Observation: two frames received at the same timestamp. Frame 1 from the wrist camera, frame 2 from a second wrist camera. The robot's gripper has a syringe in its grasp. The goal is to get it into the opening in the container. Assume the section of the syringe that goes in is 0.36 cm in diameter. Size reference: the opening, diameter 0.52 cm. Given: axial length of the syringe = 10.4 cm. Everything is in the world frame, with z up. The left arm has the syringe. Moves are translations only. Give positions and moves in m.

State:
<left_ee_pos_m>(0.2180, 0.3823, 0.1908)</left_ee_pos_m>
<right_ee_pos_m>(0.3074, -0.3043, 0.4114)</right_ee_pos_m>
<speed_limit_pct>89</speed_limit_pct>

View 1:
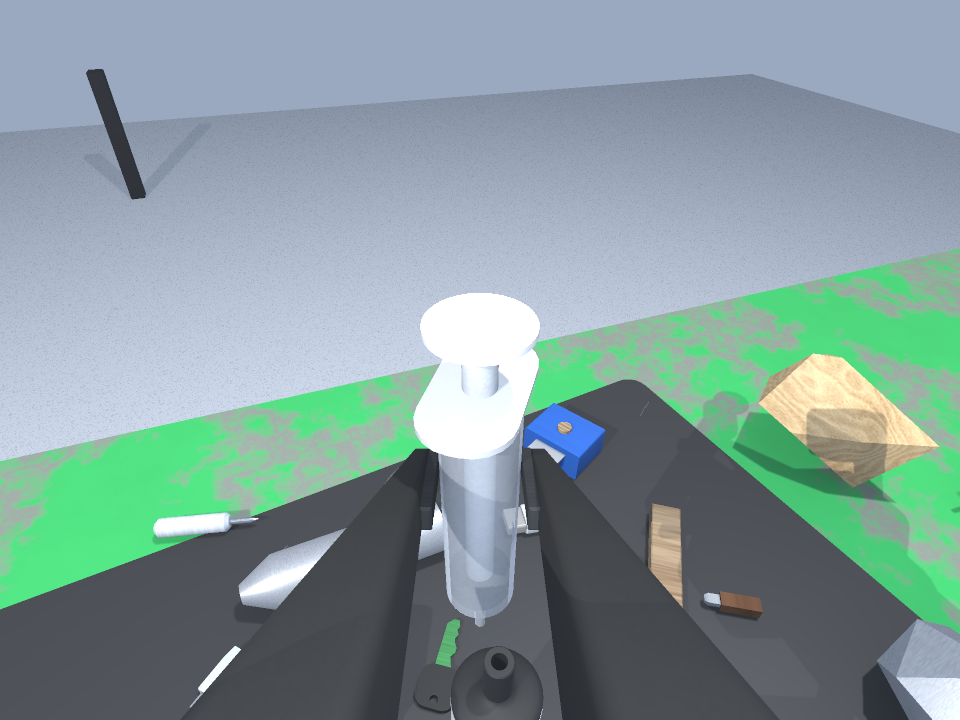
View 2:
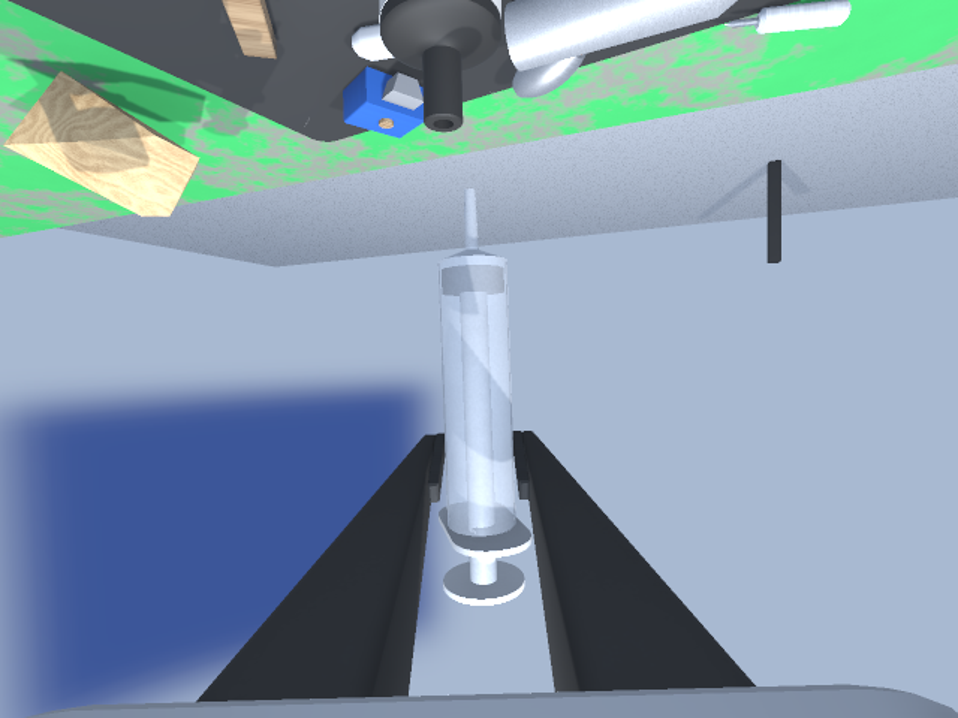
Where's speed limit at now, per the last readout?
89%
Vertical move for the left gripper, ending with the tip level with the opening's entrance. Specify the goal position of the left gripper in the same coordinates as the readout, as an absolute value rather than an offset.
(0.2180, 0.3823, 0.1755)
